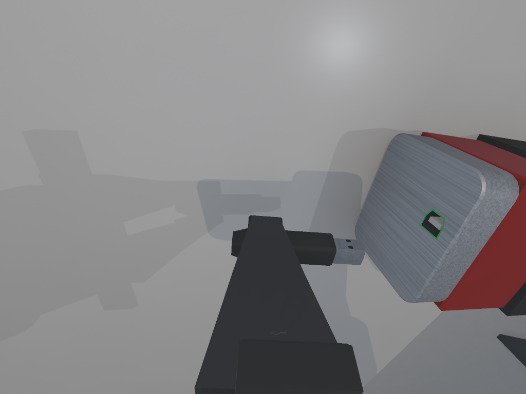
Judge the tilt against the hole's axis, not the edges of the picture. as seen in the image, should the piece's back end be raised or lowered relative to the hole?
it should be lowered.
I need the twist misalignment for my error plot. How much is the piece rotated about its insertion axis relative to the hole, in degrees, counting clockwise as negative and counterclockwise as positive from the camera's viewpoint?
-8°
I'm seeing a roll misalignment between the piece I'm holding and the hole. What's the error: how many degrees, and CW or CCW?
8° CW
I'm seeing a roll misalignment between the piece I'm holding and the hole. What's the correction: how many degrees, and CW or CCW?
8° CCW
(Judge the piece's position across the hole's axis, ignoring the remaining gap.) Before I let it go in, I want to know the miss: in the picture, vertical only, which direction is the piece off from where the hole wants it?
Down
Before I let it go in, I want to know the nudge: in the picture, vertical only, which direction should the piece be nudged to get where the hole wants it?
Up
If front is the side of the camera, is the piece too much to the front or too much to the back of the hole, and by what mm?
Too much to the back, 9.5 mm.
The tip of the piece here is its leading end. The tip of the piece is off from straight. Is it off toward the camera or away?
toward
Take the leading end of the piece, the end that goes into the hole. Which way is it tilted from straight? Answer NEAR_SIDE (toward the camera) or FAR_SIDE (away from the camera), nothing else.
NEAR_SIDE
